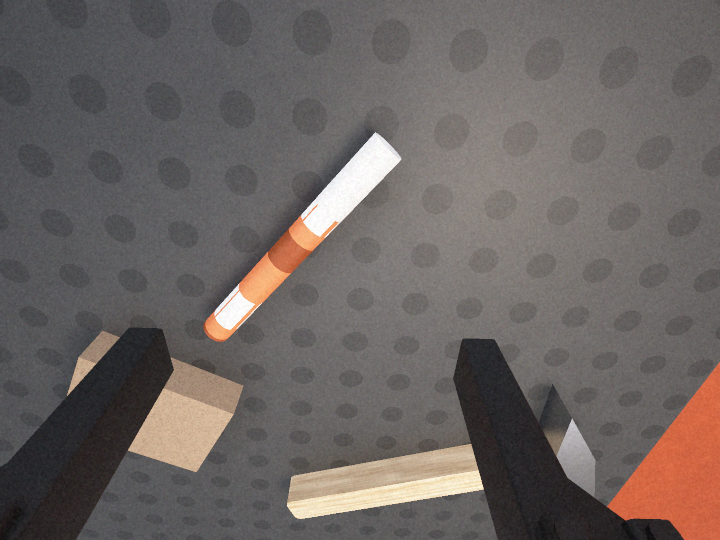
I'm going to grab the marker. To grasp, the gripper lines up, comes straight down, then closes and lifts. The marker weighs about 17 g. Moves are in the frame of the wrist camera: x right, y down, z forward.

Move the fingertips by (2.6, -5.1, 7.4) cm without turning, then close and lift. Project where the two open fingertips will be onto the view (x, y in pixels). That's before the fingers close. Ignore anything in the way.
(303, 209) and (472, 215)

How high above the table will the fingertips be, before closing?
1.0 cm

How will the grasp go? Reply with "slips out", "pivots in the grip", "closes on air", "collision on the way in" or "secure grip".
collision on the way in

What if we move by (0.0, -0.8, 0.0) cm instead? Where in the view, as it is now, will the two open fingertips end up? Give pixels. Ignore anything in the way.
(168, 319) and (457, 329)

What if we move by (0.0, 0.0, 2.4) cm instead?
(202, 335) and (438, 343)

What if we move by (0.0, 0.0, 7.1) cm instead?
(245, 318) and (418, 324)

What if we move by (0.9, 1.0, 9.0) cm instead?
(273, 333) and (429, 338)

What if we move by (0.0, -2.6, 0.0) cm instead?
(168, 254) and (457, 265)

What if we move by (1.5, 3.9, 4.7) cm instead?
(265, 423) and (464, 429)

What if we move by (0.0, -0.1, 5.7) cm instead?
(236, 320) and (424, 327)

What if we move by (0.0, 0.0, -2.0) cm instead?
(122, 369) and (480, 380)
